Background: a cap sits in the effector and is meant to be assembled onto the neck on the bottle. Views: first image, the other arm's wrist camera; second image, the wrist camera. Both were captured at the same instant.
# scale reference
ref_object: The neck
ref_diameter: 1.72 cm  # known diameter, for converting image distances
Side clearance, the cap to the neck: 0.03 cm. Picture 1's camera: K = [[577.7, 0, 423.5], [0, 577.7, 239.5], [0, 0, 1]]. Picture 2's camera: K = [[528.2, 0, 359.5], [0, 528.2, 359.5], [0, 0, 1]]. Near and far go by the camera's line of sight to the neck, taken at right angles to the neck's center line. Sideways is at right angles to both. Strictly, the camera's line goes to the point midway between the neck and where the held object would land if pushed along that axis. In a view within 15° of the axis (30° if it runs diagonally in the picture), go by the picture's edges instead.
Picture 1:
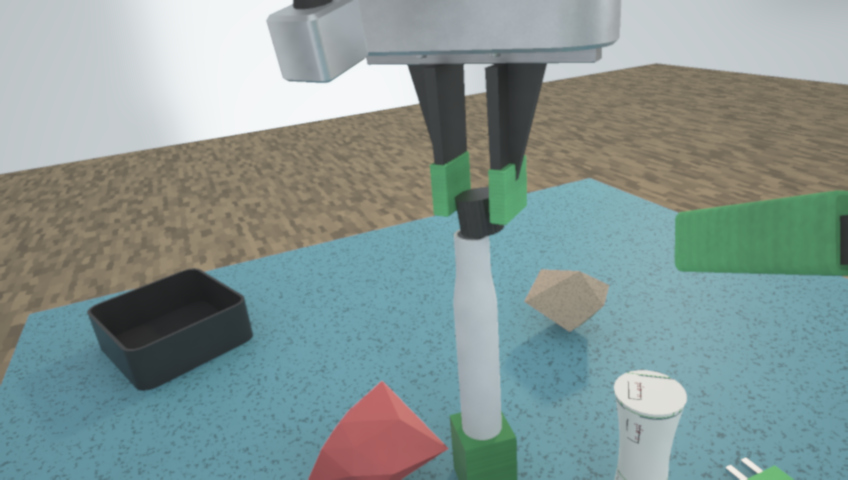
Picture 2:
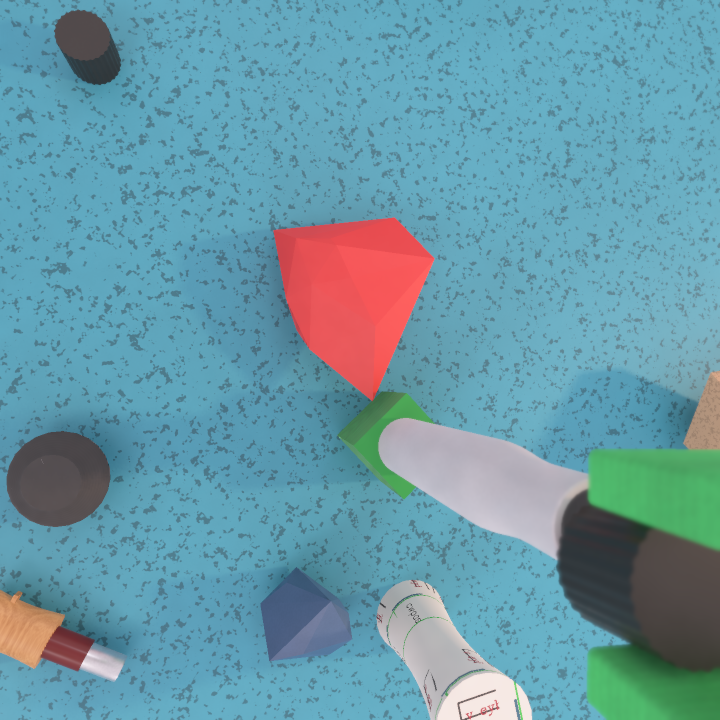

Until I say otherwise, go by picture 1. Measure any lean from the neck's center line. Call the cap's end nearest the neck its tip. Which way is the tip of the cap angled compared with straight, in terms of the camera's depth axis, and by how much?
Toward the camera, 3°

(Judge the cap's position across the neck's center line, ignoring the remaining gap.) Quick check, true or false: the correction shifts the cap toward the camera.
False

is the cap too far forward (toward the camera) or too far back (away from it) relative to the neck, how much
too far forward, 1.3 mm

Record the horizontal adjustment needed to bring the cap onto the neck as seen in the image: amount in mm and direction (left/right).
5.5 mm left

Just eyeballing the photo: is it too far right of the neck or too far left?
It's too far right.

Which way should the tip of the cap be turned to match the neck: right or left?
Left

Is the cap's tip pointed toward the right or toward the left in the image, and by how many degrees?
Toward the right, 6°
